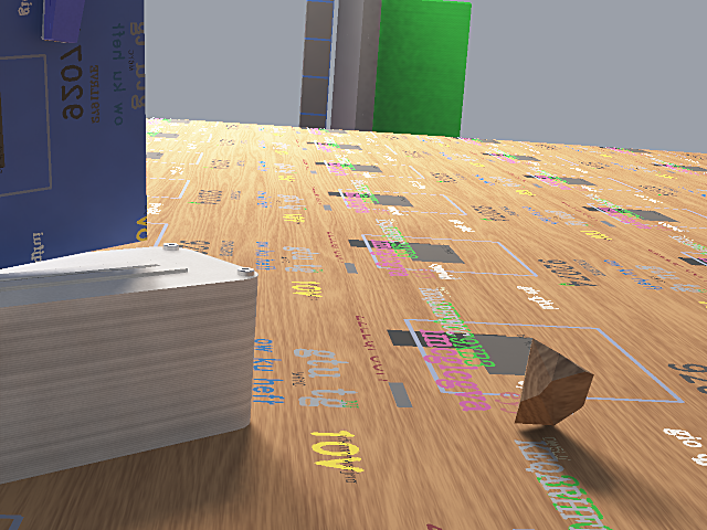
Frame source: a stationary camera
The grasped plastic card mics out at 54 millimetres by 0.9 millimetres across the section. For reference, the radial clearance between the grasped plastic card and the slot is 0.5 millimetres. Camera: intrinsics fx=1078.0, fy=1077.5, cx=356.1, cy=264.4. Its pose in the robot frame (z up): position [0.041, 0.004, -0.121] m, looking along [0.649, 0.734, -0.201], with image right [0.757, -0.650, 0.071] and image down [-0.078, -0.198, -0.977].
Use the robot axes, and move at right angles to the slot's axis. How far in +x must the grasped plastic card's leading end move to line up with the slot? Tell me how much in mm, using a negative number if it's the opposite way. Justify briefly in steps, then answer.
Move right ≈ 2.4 mm, along [0.90, -0.44, 0.00]
Move away from the camera ≈ -8.3 mm, along [0.44, 0.90, 0.00]
x: 2.4 × 0.9 + -8.3 × 0.44 = -1.5 mm
Final answer: -1.5

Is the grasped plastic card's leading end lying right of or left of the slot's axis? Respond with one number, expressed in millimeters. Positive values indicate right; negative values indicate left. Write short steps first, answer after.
Tip at (64, 256), slot at (72, 273)
Gap along the axis ≈ 3.1 mm
Pushed straight in, it lands at (64, 266)
Its miss has a component of 8.7 px left
Scale that way ≈ 3.65 px/mm
Offset = 8.7 / 3.65 = 2.4 mm
Final answer: -2.4

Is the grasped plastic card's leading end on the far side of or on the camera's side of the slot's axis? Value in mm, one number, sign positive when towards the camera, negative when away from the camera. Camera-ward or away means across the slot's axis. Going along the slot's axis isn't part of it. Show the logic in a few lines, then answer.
Tip at (64, 256), slot at (72, 273)
Gap along the axis ≈ 3.1 mm
Pushed straight in, it lands at (64, 266)
Its miss has a component of 6.3 px away from the camera
Scale that way ≈ 0.76 px/mm
Offset = 6.3 / 0.76 = 8.3 mm
Final answer: -8.3

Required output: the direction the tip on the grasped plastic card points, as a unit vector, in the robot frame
[0.11, 0.10, -0.99]

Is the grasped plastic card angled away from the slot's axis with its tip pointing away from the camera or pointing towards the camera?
away

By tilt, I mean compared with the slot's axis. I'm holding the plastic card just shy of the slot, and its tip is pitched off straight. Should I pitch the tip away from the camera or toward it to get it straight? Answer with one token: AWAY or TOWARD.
TOWARD

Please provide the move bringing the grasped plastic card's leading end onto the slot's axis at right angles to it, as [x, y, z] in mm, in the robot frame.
[-1.5, -8.5, 0.0]

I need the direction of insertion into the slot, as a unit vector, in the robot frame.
[0.00, 0.00, -1.00]

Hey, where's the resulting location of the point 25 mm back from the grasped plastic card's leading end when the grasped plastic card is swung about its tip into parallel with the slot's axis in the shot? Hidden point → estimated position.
(65, 169)
